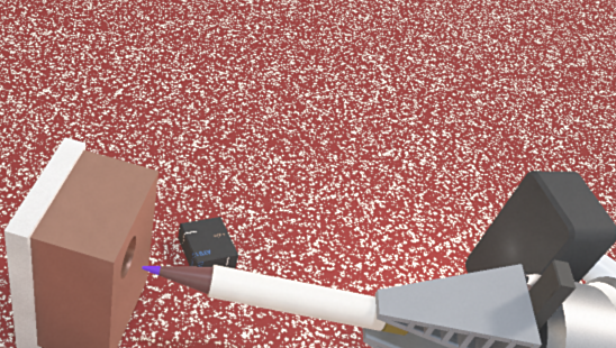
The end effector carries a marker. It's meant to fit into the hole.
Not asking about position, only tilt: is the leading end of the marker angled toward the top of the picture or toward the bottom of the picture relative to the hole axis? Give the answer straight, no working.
down
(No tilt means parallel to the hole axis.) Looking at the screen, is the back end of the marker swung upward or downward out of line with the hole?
upward
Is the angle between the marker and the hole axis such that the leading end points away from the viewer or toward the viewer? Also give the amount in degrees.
8 degrees toward
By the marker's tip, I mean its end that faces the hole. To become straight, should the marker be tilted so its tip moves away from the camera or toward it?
It should be tilted so its tip moves away from the camera.
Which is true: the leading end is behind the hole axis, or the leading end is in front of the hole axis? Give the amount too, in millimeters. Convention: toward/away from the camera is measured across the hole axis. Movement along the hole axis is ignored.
Unclear from this view: probably between 9.0 mm in front and 1.0 mm behind. A closer look or another angle would help.
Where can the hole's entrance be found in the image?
(128, 257)
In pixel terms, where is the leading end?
(142, 267)
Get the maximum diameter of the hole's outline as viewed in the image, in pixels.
46
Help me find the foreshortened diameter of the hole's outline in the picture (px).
8
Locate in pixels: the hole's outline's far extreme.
(132, 259)
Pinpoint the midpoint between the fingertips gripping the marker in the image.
(370, 315)
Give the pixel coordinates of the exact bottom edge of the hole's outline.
(121, 279)
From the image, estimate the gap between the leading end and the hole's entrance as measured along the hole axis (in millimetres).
6.7
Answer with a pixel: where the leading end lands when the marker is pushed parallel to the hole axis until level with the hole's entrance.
(125, 262)
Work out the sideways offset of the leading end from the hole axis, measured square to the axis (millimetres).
3.9
